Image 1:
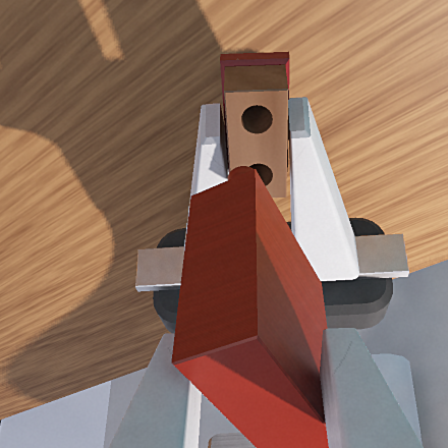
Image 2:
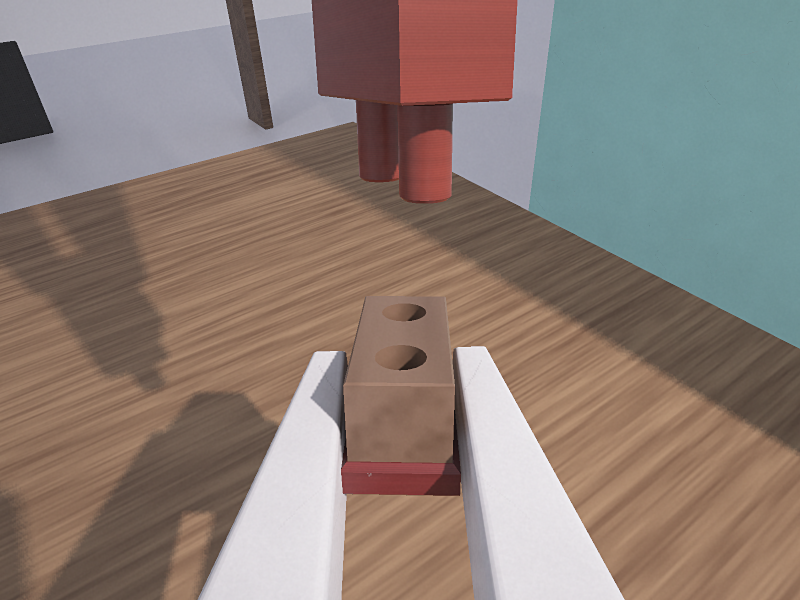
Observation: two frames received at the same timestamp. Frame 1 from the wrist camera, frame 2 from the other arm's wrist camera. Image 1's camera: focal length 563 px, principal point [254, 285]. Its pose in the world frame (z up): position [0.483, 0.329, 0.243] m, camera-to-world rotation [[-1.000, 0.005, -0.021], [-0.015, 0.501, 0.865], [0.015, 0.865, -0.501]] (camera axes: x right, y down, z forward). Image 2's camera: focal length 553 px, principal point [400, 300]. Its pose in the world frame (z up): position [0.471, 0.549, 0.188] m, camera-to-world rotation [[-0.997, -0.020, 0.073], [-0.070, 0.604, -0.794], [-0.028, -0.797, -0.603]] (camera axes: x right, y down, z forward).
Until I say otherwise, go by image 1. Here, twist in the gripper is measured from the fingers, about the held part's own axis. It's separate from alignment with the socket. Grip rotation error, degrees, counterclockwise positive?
+25°
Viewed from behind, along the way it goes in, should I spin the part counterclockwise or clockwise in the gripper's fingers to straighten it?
clockwise
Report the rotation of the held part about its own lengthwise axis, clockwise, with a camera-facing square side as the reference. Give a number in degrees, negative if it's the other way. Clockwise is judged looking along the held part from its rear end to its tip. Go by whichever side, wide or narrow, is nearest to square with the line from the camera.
-25
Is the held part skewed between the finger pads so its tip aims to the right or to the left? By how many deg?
Right, 1 degree
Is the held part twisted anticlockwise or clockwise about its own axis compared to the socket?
Anticlockwise
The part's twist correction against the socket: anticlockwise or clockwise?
The twist correction is clockwise.
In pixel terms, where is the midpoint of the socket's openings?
[257, 149]
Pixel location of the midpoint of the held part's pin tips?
[260, 205]
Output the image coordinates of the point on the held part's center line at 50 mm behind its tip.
[263, 343]
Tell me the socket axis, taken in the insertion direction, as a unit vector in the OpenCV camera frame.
[-0.02, -0.71, 0.70]
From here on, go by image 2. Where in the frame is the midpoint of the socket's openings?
[402, 332]
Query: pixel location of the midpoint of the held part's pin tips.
[401, 187]
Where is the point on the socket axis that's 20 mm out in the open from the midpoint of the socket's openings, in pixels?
[401, 238]
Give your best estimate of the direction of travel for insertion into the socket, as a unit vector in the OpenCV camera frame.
[0.01, 0.92, 0.39]
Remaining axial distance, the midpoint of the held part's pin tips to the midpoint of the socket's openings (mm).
30 mm
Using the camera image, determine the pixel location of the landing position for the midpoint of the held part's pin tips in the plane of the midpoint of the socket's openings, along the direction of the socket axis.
[402, 332]
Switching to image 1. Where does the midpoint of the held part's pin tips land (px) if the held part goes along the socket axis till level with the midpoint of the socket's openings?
[257, 148]
